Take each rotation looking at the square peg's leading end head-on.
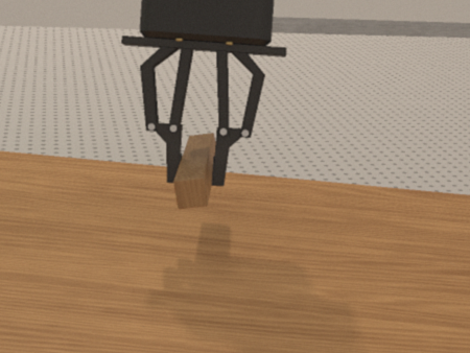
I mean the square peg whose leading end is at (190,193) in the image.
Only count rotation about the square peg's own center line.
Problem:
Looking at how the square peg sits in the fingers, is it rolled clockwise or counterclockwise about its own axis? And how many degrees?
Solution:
counterclockwise, 11 deg

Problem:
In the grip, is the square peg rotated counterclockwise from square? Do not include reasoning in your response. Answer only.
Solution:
yes
